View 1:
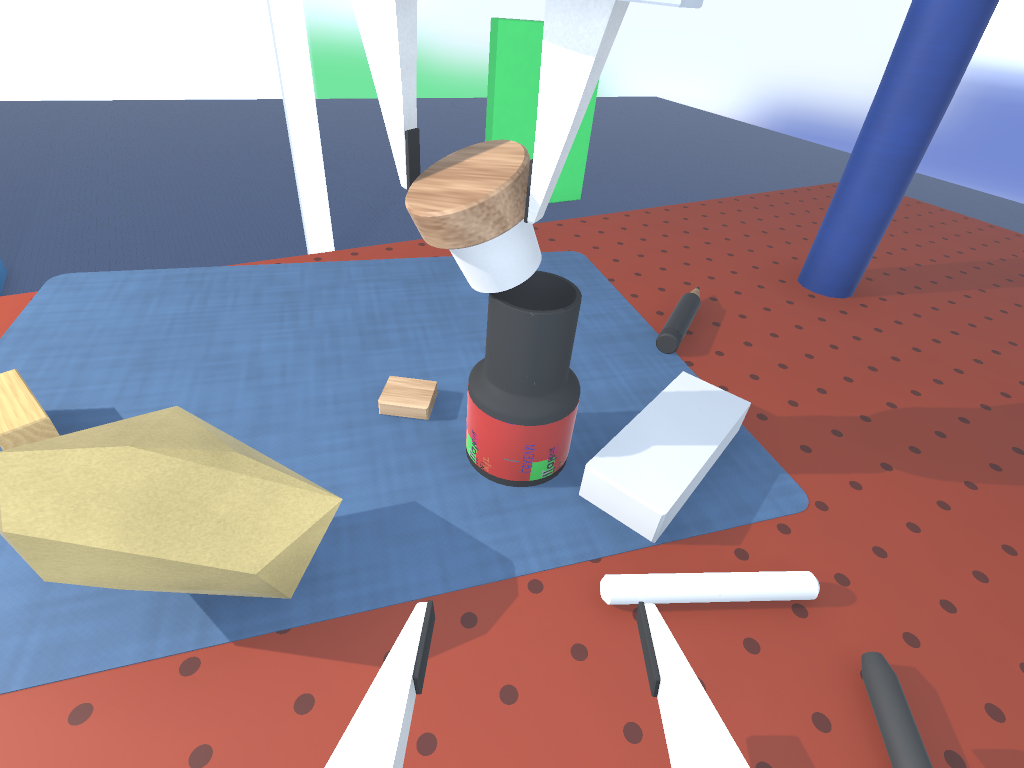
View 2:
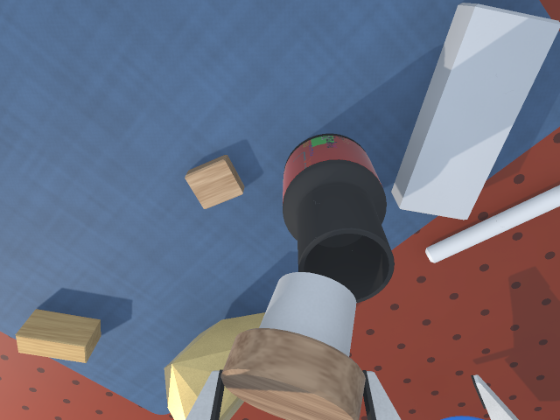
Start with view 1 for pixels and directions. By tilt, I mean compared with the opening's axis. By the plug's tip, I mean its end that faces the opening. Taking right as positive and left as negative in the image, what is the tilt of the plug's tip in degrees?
23°
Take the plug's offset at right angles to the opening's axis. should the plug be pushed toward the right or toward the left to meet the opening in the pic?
toward the right
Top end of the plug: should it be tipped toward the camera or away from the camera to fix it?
away
